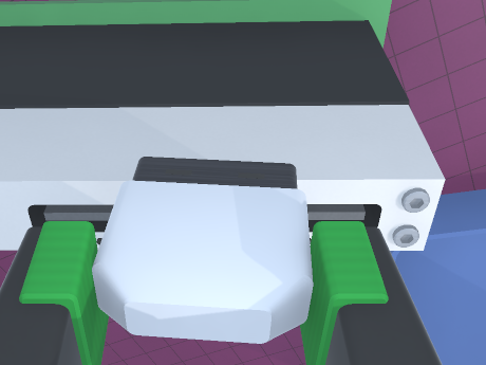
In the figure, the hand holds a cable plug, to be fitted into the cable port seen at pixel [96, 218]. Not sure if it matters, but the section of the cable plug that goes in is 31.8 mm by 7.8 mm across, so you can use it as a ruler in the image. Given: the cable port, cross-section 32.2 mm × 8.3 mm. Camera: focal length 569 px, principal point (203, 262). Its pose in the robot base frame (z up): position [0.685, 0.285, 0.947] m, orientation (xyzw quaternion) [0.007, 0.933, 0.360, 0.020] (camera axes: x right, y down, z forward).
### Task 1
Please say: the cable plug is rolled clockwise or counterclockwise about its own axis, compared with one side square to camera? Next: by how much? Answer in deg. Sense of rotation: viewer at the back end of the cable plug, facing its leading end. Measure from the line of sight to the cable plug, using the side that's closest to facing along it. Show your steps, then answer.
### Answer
Across its leading end, its midline runs from (139, 171) to (295, 179)
Square to the camera, that would run from (139, 165) to (294, 185)
So it's rolled about 5° counterclockwise
Answer: 5° counterclockwise

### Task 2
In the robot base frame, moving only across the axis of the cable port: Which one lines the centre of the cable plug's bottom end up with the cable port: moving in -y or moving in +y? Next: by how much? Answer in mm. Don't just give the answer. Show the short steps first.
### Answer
Move right ≈ -24.3 mm, along [-0.97, 0.22, 0.00]
Move away from the camera ≈ 24.3 mm, along [0.22, 0.97, 0.00]
y: -24.3 × 0.22 + 24.3 × 0.97 = 18.2 mm
Answer: 18.2 mm +y

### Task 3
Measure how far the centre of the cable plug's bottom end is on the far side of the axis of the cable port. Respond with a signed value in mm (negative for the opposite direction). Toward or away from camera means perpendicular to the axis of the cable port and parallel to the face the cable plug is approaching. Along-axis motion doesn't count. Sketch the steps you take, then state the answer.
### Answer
Leading end at (216, 175), cable port at (96, 218)
Gap along the axis ≈ 9.4 mm
Pushed straight in, it lands at (217, 151)
Its miss has a component of 87.8 px toward the camera
Scale that way ≈ 3.61 px/mm
Offset = 87.8 / 3.61 = 24.3 mm
Answer: -24.3

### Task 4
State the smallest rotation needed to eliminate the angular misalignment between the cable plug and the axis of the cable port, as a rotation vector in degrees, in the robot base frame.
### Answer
[0, -3, 0]

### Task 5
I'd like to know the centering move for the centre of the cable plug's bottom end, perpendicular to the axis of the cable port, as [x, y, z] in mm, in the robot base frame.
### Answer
[29.1, 18.3, 0.0]

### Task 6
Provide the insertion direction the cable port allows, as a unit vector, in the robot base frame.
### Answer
[0.00, 0.00, -1.00]

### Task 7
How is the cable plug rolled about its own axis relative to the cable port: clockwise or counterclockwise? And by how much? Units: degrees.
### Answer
2° clockwise

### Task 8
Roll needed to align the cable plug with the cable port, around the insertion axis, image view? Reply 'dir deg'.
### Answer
ccw 2

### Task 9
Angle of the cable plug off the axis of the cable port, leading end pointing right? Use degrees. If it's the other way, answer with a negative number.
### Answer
3

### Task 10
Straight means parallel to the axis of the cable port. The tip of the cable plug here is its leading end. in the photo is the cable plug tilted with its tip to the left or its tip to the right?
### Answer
right

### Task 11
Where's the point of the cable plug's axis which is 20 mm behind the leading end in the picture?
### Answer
(208, 238)

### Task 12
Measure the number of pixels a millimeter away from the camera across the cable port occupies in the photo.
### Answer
3.2

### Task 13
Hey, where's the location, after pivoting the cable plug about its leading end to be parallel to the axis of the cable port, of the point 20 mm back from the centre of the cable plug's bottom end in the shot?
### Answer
(214, 239)

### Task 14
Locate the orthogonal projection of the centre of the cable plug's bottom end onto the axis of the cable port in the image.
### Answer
(89, 244)

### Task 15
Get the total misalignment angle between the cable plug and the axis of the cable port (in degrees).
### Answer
3
